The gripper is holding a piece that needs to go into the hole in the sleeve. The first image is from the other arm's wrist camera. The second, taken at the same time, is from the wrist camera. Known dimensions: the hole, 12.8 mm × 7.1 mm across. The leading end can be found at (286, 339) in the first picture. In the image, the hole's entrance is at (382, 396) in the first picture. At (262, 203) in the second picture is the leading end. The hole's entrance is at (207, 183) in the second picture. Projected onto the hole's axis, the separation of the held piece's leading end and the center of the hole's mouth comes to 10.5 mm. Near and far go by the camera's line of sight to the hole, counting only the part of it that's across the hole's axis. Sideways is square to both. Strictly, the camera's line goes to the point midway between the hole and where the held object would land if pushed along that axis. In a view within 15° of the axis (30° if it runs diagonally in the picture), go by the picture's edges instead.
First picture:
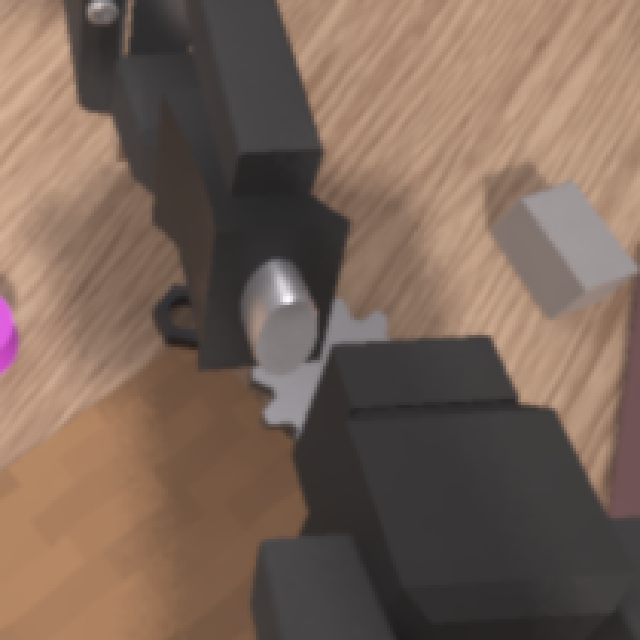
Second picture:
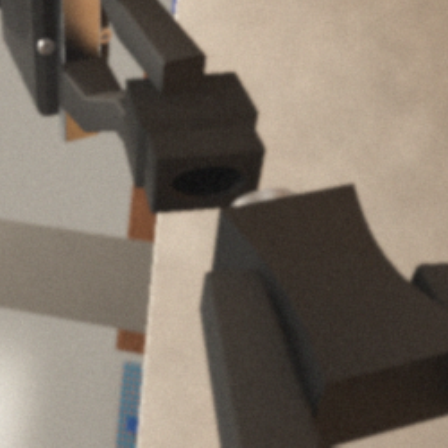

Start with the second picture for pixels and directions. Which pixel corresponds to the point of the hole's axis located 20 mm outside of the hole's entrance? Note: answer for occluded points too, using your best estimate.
(245, 278)
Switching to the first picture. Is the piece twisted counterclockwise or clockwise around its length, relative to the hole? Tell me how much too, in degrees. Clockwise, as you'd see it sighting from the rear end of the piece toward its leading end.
0 deg
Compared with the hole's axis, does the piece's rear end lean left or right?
Left
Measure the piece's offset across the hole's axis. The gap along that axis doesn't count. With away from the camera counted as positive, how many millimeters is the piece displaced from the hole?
3 mm
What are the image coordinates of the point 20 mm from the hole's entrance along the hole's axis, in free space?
(322, 234)
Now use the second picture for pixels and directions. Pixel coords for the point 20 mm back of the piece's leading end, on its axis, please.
(337, 310)
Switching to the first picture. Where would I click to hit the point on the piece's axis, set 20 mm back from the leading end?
(236, 215)
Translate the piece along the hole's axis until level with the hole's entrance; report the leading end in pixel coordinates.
(314, 428)
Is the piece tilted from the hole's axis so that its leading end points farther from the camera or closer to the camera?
Closer
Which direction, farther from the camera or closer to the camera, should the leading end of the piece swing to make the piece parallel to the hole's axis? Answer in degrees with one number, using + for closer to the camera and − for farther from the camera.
-7
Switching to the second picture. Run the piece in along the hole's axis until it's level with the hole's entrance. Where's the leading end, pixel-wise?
(240, 159)
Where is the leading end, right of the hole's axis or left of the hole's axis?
Right
